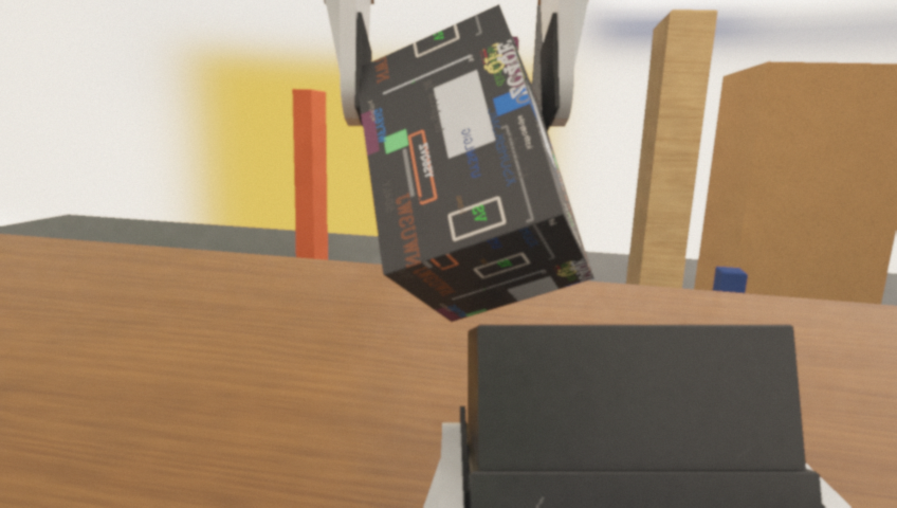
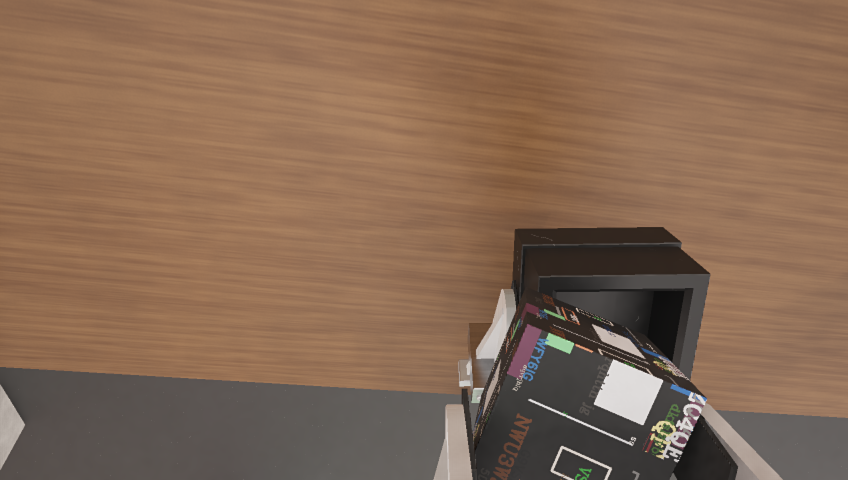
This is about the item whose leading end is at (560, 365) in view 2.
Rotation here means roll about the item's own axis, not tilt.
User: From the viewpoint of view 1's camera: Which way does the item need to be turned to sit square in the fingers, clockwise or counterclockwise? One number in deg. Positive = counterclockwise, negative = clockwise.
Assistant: -22
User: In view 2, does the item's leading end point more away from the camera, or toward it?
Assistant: away
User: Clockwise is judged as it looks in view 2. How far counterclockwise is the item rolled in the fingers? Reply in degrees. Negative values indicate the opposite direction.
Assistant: -22
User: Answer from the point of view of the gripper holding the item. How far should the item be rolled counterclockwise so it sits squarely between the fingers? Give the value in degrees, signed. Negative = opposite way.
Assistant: 22
